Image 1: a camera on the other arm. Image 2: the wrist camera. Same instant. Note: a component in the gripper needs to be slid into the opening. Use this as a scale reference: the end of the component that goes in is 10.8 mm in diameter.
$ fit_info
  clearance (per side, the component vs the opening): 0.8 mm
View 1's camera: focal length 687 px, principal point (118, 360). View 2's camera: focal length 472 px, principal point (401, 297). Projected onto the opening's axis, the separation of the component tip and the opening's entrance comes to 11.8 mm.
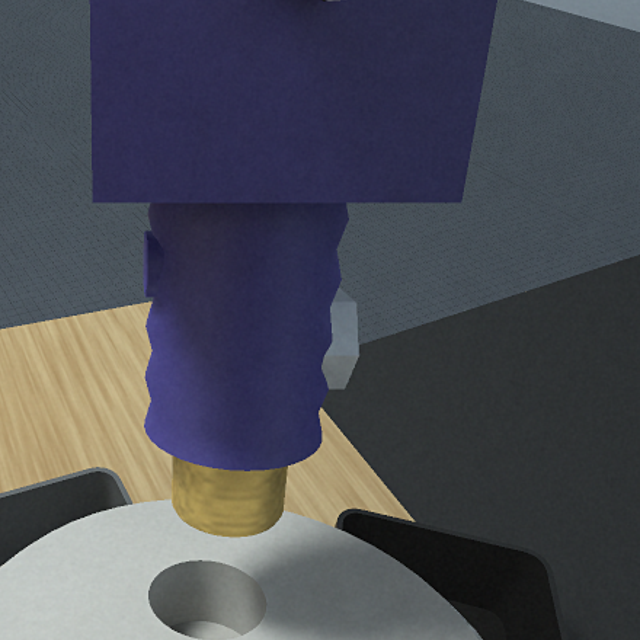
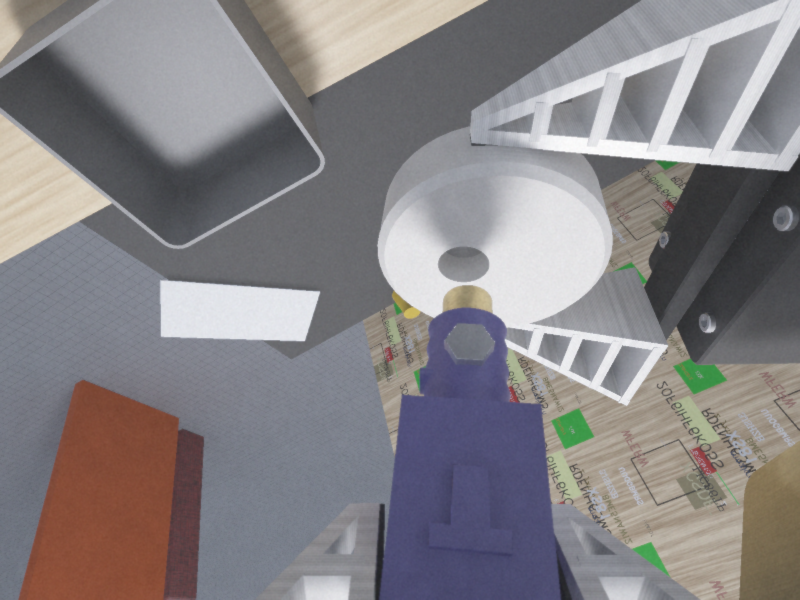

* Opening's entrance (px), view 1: (206, 597)
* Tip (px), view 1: (226, 505)
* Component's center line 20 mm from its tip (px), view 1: (239, 308)
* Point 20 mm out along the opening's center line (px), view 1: (216, 425)
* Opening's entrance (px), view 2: (463, 265)
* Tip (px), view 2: (467, 300)
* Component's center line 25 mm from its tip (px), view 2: (466, 403)
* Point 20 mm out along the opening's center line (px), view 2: (462, 333)
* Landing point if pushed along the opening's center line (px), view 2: (467, 261)
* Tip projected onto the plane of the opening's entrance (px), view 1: (220, 603)
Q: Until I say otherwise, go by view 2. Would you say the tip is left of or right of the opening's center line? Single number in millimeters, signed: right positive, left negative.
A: 1
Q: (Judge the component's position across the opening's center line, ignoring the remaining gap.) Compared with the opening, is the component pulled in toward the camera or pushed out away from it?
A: Pulled in
